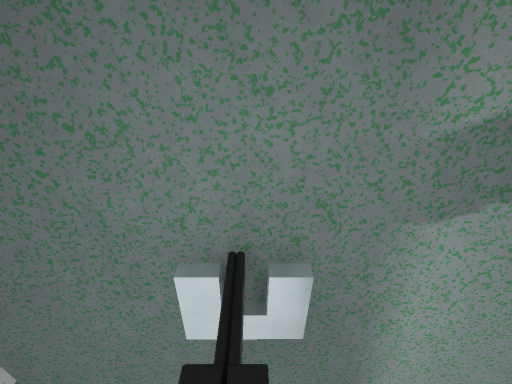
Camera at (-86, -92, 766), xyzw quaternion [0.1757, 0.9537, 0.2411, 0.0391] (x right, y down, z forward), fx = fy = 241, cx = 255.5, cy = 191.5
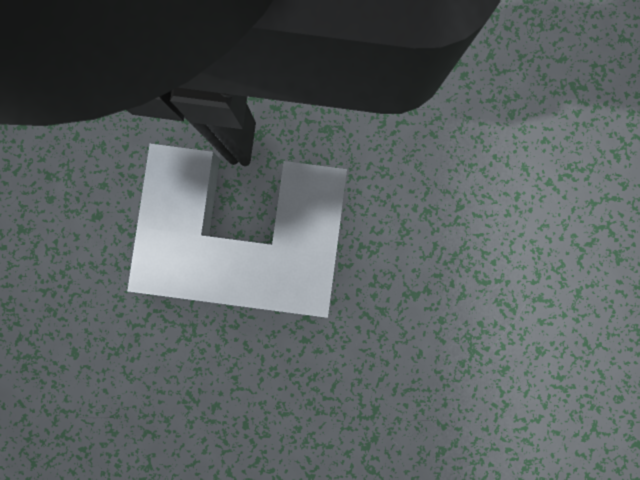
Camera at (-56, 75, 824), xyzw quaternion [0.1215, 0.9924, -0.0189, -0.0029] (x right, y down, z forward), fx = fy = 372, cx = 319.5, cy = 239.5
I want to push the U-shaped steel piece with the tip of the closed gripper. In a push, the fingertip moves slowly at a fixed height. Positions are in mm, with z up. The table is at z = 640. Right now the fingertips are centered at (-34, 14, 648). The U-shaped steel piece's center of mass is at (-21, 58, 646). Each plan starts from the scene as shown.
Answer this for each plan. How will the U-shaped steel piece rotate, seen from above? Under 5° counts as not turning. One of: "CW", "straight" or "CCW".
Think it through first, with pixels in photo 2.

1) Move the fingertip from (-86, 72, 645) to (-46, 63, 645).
Center of mass: (239, 238)
Path: (376, 234) to (292, 236)
Looking along the push, its line passes 1 mm right of the center of mass.
That leaves almost no lever to turn it.
Answer: straight

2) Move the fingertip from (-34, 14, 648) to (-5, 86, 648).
Center of mass: (239, 238)
Path: (242, 142) to (219, 302)
Looking along the push, its line passes 5 mm right of the center of mass.
Pushing on the right turns it counterclockwise.
Answer: CCW

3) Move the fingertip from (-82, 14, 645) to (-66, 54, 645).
Center of mass: (239, 238)
Path: (340, 119) to (329, 208)
Looking along the push, its line passes 41 mm left of the center of mass.
Pushing on the left turns it clockwise.
Answer: CW

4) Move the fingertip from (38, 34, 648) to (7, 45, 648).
Center of mass: (239, 238)
Path: (104, 218) to (174, 224)
Looking along the push, its line passes 4 mm left of the center of mass.
That leaves almost no lever to turn it.
Answer: straight

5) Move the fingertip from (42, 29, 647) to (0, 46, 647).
Center of mass: (239, 238)
Path: (95, 211) to (189, 223)
Looking along the push, its line passes 4 mm left of the center of mass.
That leaves almost no lever to turn it.
Answer: straight

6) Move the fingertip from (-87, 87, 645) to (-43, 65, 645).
Center of mass: (239, 238)
Path: (387, 263) to (288, 241)
Looking along the push, its line passes 4 mm right of the center of mass.
That leaves almost no lever to turn it.
Answer: straight
